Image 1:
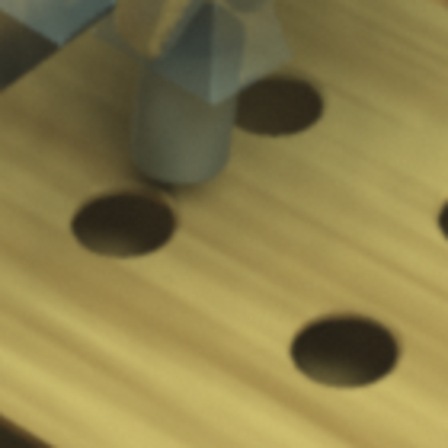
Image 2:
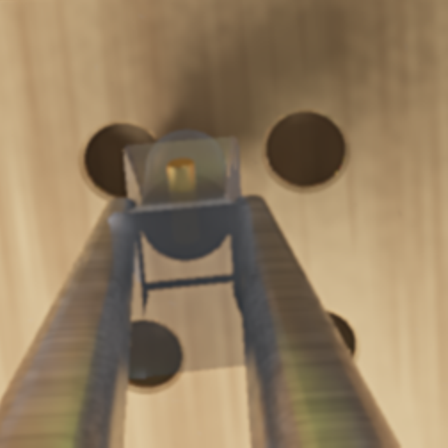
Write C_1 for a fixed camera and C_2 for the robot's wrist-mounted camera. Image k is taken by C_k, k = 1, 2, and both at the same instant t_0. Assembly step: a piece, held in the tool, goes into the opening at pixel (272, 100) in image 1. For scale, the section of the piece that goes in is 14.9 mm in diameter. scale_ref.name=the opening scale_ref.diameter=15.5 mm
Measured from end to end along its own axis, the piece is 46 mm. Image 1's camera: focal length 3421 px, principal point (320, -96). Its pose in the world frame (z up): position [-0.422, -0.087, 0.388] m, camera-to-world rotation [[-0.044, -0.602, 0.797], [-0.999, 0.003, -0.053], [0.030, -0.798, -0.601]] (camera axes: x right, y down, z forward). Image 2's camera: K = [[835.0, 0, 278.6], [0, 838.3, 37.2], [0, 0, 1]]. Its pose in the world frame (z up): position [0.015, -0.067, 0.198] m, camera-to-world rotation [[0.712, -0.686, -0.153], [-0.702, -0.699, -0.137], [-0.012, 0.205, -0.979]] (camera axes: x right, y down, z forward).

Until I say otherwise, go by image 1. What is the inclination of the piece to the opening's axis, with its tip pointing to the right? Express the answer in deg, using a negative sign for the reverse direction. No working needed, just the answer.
-5

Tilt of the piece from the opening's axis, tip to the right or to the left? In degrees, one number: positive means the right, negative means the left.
-5

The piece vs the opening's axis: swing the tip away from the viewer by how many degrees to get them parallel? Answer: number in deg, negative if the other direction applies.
5

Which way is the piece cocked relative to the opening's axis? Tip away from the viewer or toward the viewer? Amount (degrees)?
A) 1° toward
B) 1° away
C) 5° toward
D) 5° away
C

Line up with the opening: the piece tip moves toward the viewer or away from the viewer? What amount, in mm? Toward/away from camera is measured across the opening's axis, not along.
17.6 mm away
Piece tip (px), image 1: (179, 155)
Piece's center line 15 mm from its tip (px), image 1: (189, 73)
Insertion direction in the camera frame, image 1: [-0.03, 0.80, 0.60]
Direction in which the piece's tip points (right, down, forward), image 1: [-0.12, 0.84, 0.53]
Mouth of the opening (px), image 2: (305, 151)
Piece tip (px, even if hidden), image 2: (186, 166)
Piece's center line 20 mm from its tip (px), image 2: (186, 210)
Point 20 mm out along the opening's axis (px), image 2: (308, 192)
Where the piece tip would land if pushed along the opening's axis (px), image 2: (188, 159)
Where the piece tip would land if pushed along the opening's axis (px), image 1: (179, 175)
